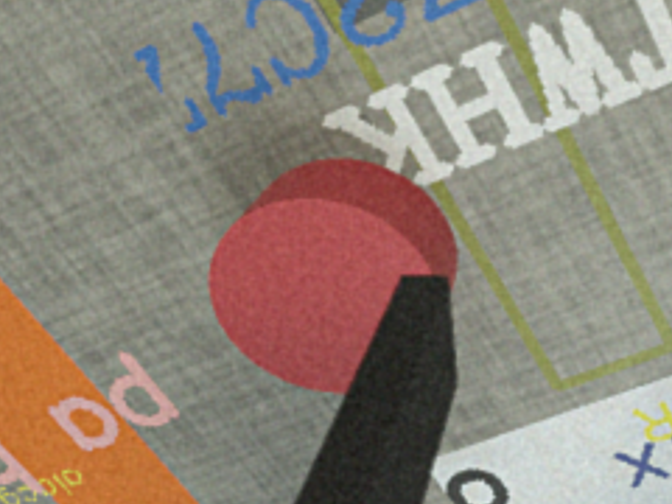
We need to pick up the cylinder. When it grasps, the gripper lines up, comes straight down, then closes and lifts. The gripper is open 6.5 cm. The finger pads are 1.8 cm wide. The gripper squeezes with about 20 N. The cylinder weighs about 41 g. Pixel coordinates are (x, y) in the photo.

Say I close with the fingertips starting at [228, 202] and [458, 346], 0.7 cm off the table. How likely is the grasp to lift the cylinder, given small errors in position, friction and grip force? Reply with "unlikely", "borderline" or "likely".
likely
